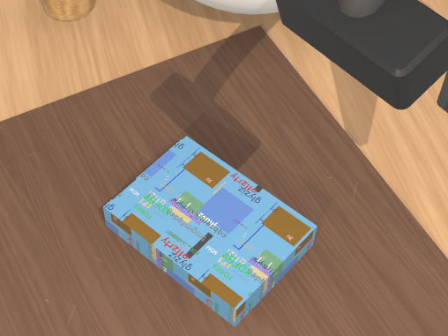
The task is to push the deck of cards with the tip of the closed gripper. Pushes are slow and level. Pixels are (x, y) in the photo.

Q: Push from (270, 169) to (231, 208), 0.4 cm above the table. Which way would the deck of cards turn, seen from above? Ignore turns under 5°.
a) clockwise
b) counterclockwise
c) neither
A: c
